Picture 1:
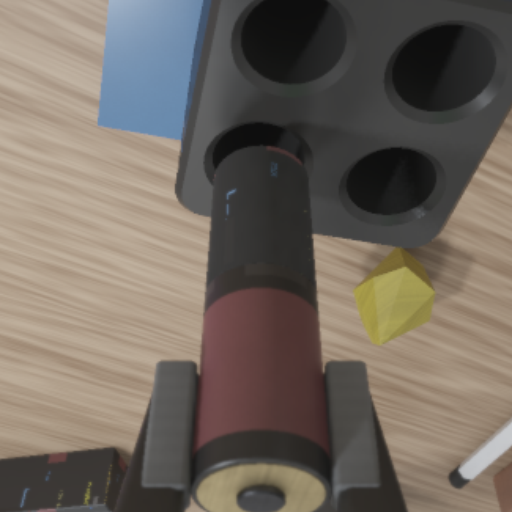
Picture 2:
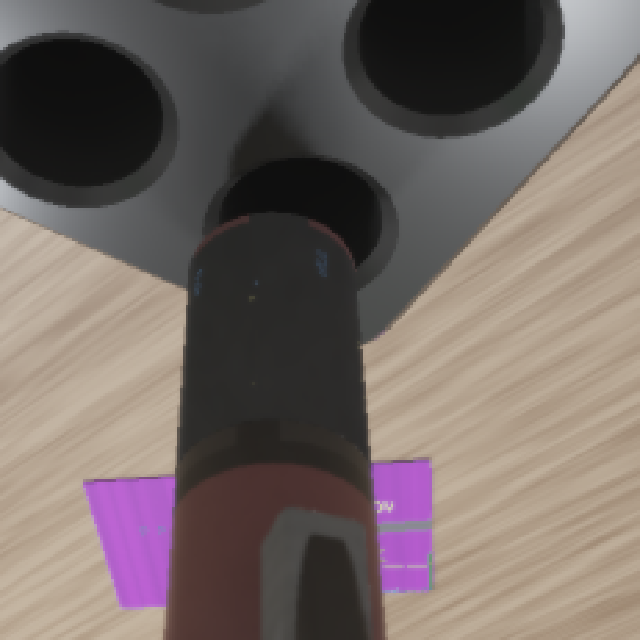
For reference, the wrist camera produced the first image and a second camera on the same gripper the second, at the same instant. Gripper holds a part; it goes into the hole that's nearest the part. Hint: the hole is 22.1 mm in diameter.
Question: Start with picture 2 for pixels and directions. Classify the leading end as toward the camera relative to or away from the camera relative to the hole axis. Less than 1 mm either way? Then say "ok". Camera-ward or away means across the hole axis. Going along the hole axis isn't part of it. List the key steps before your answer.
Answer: Picture 2: leading end at (272, 276), hole at (300, 233)
Picture 1: leading end at (261, 181), hole at (258, 165)
Let g be the gap along the axis, d the offset away from picture 2's camera, and s the offset to the right in picture 2
s ≈ -3.8 mm
In picture 2 it looks 5.2 mm out along the axis: 0.63 g + 0.77 d + 0.01 s = 5.2
In picture 1 it looks 0.6 mm across the axis (right is positive): -0.94 d + 0.35 s = 0.6
Solving: g = 10.8 mm, d = -2.1 mm
Answer: toward
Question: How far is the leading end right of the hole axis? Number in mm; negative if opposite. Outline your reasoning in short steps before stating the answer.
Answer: Leading end at (272, 276), hole at (300, 233)
Gap along the axis ≈ 10.7 mm
Pushed straight in, it lands at (271, 222)
Its miss has a component of 29.0 px left
Scale that way ≈ 7.55 px/mm
Offset = 29.0 / 7.55 = 3.8 mm
Answer: -3.8
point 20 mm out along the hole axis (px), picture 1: (258, 224)
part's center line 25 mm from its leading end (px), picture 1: (261, 266)
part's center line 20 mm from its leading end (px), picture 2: (273, 392)
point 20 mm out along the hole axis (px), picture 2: (304, 338)
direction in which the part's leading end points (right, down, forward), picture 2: [0.00, -0.66, 0.75]
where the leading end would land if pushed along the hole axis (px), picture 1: (261, 151)
